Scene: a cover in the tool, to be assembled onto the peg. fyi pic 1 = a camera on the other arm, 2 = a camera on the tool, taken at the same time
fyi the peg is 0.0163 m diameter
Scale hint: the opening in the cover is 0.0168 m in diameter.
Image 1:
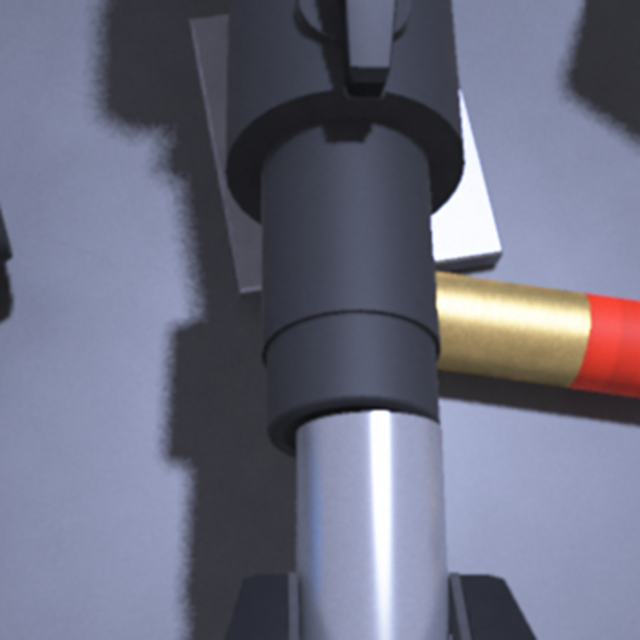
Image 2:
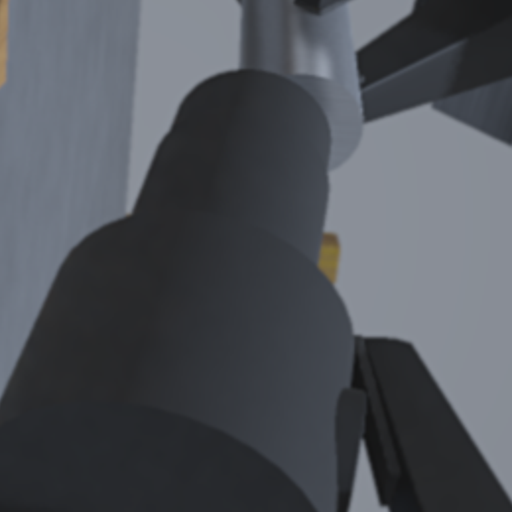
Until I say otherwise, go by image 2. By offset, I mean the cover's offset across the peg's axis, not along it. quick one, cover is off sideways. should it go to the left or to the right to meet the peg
to the right
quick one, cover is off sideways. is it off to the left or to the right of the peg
to the left
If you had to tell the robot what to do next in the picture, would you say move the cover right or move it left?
I'd say move it right.
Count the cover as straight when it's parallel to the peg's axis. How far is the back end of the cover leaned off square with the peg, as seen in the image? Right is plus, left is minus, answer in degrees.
-8°
